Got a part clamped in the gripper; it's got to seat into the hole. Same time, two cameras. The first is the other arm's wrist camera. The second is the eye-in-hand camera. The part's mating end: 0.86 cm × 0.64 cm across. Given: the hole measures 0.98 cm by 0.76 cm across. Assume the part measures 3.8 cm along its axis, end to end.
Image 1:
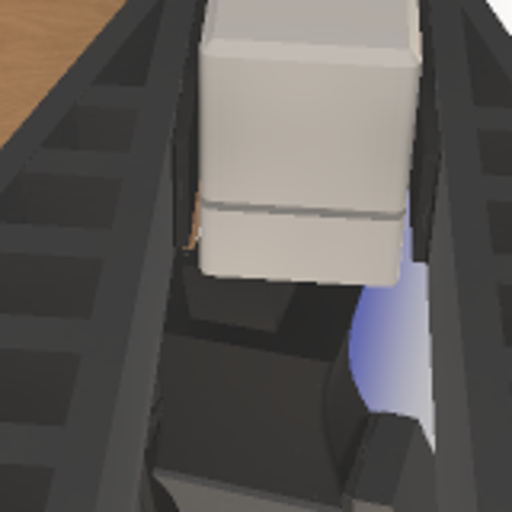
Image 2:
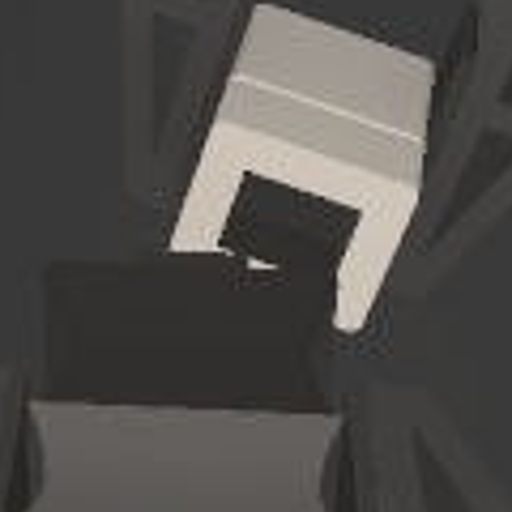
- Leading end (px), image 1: (236, 249)
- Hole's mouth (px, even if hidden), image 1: (302, 219)
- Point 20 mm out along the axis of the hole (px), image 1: (294, 372)
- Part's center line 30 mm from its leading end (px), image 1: (269, 473)
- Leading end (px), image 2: (190, 285)
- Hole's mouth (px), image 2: (288, 229)
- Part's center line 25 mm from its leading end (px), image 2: (182, 484)
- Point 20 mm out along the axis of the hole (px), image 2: (254, 372)
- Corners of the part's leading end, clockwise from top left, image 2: (138, 249), (245, 253), (241, 320), (136, 316)
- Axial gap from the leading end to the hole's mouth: 7.4 mm
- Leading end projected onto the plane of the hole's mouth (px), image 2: (205, 236)
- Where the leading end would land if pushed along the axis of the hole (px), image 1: (237, 189)
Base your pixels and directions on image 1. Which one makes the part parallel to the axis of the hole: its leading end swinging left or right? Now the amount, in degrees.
Right, 7°
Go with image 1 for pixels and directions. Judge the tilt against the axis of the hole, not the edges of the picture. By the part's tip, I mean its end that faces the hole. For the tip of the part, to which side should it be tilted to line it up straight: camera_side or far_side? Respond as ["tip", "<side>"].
["tip", "camera_side"]
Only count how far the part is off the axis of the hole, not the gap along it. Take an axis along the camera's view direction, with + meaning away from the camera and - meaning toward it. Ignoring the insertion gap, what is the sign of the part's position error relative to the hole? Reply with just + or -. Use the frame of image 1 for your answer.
+
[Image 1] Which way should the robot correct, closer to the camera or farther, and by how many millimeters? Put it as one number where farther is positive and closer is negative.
-3.4 mm
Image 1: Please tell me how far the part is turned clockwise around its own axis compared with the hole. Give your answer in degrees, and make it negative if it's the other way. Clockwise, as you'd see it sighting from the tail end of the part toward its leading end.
-15
